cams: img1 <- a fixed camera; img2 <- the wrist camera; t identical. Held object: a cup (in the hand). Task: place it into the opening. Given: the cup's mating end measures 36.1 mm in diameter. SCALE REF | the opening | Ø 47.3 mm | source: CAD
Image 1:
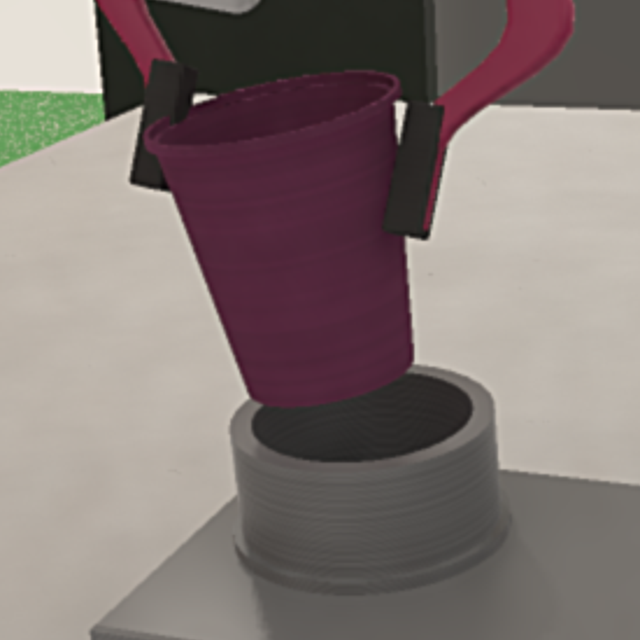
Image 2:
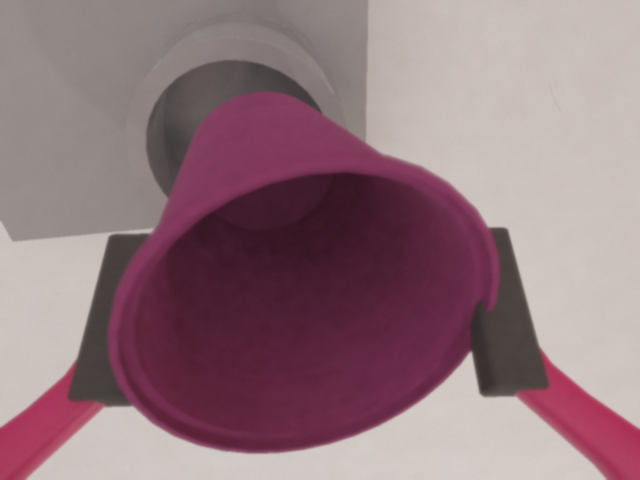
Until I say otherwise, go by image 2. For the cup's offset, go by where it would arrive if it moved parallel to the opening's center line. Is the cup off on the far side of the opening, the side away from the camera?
No
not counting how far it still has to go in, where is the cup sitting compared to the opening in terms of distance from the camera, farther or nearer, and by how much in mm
nearer, 2 mm
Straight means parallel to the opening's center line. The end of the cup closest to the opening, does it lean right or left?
It leans left.
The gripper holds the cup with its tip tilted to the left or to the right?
The tip is tilted to the left.
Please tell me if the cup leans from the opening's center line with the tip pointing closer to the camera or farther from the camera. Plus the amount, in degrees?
Farther, 1 degree
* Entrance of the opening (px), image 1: (362, 414)
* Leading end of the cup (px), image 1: (331, 373)
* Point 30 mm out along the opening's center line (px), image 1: (349, 281)
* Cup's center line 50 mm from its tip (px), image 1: (279, 143)
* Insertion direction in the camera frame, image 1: [0.07, 0.90, 0.44]
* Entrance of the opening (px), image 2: (242, 157)
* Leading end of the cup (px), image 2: (265, 167)
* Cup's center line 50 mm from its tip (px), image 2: (311, 304)
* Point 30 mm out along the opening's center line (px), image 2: (236, 216)
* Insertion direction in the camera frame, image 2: [-0.12, -0.57, 0.81]
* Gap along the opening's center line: 9 mm
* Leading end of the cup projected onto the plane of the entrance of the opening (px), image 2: (265, 153)
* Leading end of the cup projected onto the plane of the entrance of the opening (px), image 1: (335, 413)
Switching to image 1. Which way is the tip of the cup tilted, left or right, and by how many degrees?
Right, 7 degrees
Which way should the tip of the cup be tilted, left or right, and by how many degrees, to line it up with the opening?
Left, 7 degrees
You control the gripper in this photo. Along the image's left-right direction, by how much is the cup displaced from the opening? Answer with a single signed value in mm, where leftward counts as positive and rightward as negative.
+6 mm
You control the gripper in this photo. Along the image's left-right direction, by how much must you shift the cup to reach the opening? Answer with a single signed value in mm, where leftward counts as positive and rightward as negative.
-6 mm
